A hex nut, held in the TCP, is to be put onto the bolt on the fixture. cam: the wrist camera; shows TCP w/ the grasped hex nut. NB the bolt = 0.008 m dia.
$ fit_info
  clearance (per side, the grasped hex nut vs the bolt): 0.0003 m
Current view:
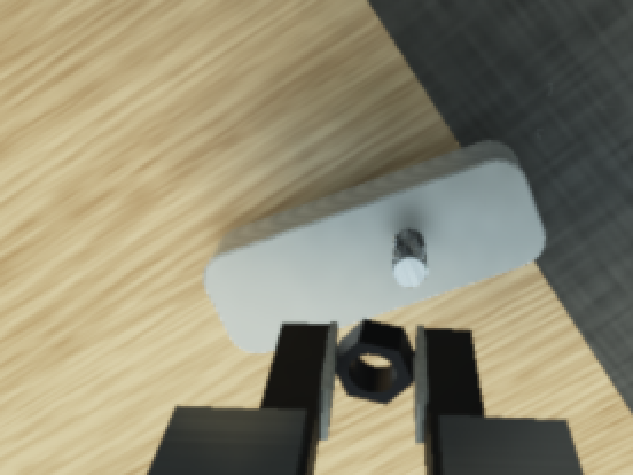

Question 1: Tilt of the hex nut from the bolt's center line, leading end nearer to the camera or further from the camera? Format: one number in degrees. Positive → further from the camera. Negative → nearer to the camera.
-8
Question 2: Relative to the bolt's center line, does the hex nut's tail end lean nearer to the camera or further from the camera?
further
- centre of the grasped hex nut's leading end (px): x=378, y=348
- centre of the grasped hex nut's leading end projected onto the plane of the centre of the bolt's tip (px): x=381, y=271
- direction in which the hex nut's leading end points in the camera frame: [0.13, -0.42, 0.90]
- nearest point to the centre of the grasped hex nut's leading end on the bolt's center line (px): x=412, y=349
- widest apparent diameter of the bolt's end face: 34 px
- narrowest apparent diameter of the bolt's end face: 31 px
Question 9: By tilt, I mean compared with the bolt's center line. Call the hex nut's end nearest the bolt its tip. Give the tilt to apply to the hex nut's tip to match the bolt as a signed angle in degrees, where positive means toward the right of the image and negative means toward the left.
-8°
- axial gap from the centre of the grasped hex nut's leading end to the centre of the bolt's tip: 30.2 mm
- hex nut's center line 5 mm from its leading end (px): x=374, y=367
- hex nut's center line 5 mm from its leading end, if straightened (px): x=378, y=364
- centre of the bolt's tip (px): x=410, y=272
